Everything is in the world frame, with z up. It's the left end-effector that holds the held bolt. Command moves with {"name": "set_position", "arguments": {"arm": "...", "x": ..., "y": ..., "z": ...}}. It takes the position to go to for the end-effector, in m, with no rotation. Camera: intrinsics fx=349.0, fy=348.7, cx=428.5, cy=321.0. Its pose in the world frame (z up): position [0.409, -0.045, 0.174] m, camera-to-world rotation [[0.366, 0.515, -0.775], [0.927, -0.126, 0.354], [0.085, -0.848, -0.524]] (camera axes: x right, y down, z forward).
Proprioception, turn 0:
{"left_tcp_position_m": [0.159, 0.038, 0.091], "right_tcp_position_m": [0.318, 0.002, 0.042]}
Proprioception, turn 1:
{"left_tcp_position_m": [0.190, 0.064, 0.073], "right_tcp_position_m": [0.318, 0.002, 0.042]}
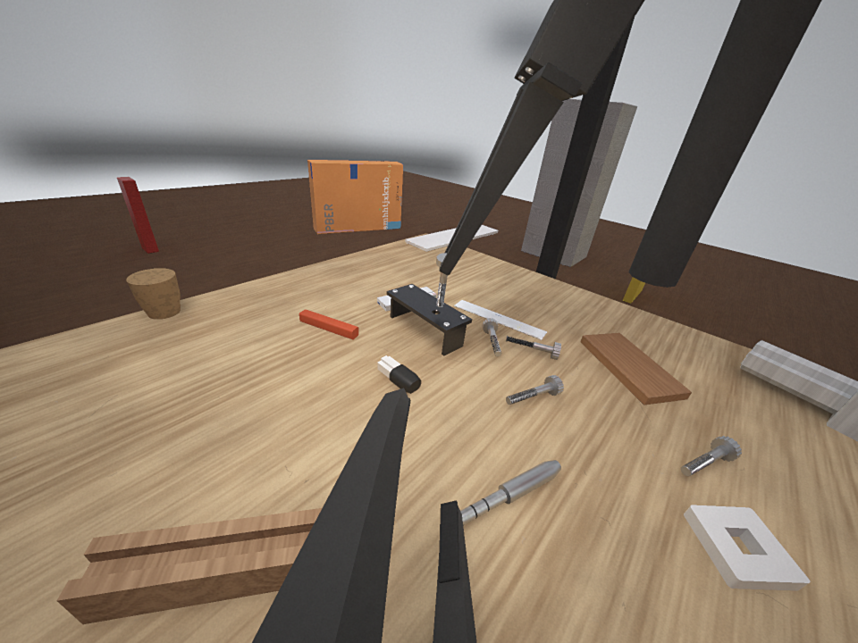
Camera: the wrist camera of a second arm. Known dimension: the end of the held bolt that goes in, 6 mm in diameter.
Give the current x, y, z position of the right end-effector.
[0.318, 0.002, 0.042]
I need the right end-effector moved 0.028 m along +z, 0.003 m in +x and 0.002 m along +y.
{"name": "set_position", "arguments": {"arm": "right", "x": 0.321, "y": 0.004, "z": 0.070}}
